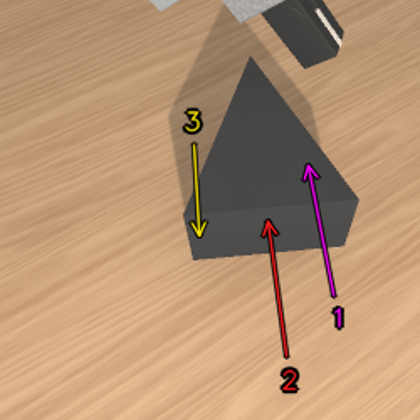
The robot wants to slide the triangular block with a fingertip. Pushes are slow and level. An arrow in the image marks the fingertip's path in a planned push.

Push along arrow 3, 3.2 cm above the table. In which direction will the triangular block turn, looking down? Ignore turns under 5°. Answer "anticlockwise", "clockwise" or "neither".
anticlockwise

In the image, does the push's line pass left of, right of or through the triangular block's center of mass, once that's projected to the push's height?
Left of it

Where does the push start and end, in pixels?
From (194, 144) to (199, 235)
